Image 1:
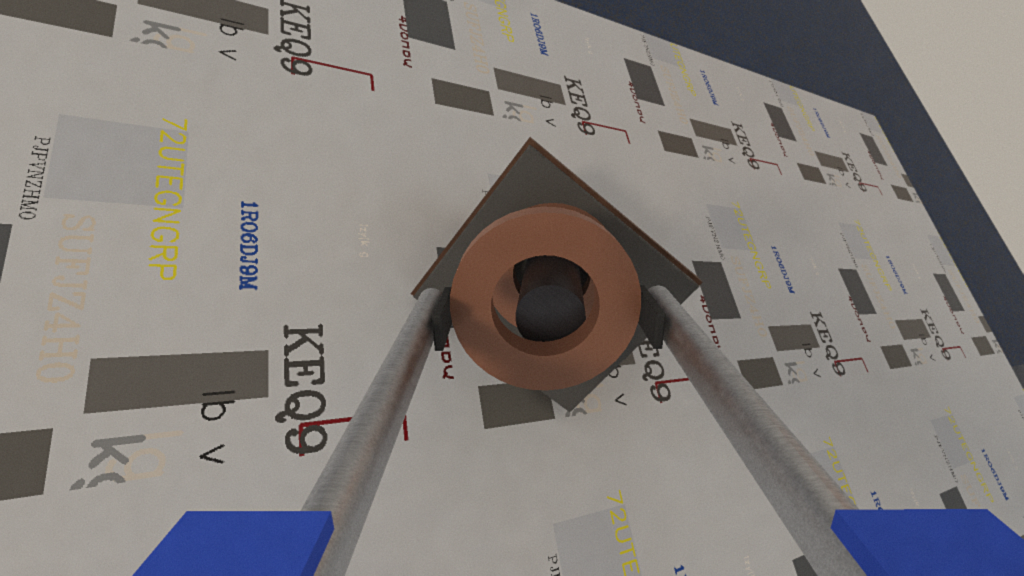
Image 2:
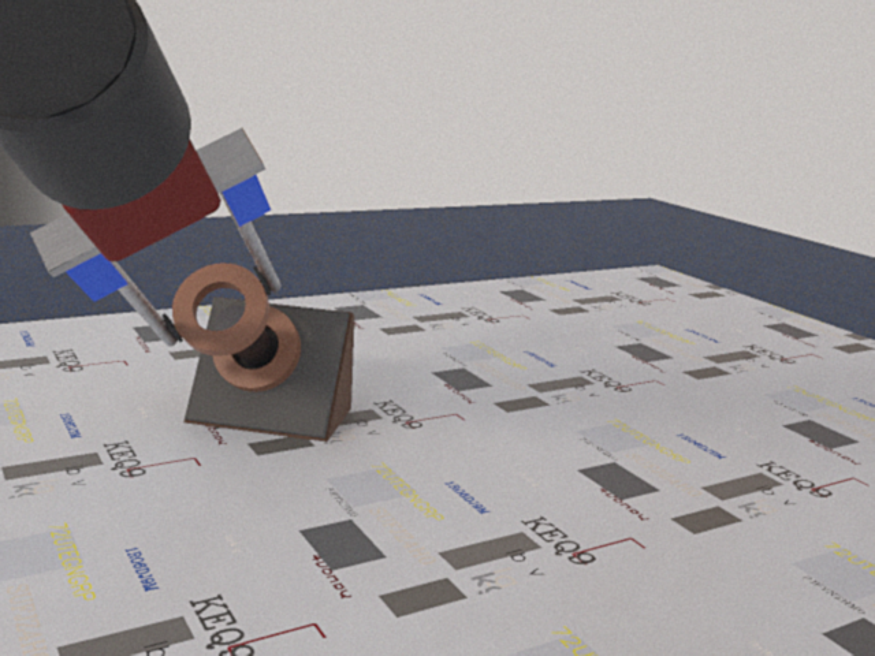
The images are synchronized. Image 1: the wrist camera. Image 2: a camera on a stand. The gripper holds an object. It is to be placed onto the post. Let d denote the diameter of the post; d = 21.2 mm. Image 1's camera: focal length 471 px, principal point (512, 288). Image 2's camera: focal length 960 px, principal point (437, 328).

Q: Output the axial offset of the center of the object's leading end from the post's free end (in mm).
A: 2.1
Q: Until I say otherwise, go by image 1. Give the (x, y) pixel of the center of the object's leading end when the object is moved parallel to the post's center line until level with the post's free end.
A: (543, 293)
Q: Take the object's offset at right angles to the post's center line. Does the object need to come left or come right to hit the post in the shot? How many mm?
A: Right, 2.3 mm
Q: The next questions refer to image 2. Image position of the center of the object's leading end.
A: (223, 312)
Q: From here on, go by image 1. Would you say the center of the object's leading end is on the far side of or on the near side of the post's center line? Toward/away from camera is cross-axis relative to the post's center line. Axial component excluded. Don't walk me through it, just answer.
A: near side
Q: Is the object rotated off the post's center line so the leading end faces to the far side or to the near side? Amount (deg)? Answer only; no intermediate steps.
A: 0 deg
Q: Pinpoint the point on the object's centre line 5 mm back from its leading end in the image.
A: (544, 302)
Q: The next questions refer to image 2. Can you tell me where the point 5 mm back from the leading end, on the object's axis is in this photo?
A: (220, 308)
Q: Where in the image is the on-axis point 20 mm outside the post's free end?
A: (222, 310)
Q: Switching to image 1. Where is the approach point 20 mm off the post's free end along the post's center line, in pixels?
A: (549, 349)
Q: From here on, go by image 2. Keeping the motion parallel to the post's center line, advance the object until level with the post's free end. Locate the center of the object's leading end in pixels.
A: (224, 313)
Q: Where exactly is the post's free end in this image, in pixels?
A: (233, 323)
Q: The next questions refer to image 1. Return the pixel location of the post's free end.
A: (550, 318)
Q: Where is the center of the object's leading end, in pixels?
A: (543, 295)
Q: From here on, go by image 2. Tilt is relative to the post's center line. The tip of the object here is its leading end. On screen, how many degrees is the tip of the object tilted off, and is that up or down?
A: 2°, down
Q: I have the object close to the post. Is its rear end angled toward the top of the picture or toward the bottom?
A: Top
